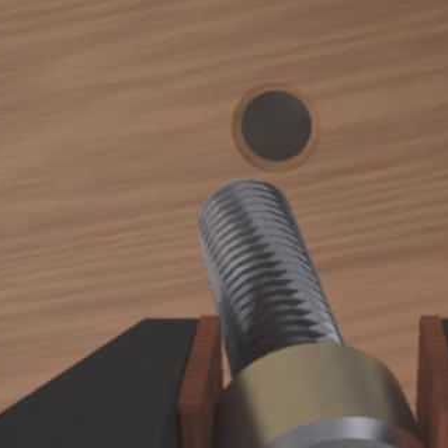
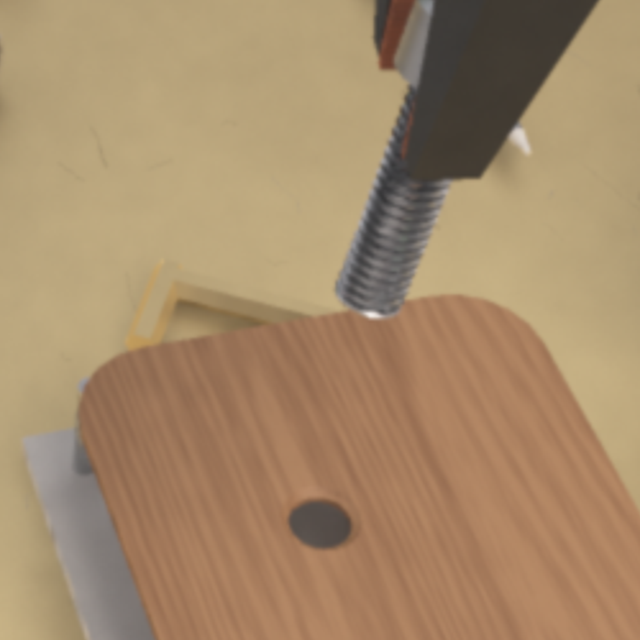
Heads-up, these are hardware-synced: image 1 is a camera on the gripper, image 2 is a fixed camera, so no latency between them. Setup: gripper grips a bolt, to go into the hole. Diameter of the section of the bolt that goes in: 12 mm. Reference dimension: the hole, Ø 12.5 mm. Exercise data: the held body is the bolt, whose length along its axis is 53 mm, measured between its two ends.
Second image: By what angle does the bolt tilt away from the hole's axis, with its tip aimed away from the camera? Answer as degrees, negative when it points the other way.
-14.5
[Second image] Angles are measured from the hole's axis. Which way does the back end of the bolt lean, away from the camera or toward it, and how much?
Away from the camera, 14.5 degrees.
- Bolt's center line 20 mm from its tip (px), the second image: [406, 196]
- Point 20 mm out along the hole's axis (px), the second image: [337, 452]
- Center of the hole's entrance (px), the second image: [321, 518]
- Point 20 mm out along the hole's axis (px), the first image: [271, 155]
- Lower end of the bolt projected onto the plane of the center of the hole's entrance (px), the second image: [311, 524]
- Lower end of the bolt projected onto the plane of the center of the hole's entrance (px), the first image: [267, 116]
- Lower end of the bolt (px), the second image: [367, 299]
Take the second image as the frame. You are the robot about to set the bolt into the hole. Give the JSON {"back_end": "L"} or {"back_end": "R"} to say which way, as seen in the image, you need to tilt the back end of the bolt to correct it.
{"back_end": "L"}
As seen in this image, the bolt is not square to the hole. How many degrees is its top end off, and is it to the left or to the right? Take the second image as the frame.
6.2 degrees, to the right
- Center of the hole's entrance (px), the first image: [276, 128]
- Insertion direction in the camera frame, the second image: [-0.06, 0.59, 0.81]
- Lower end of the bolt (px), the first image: [244, 220]
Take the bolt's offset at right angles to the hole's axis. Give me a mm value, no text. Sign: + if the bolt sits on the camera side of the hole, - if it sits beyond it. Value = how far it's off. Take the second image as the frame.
2
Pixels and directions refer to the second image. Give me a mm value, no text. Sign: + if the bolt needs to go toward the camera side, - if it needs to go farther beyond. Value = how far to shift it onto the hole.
-2
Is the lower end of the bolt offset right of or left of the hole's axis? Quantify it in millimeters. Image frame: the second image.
Left, 1 mm
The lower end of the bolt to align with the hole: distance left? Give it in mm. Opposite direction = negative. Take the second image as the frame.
-1
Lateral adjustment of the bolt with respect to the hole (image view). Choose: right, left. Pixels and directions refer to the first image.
Right
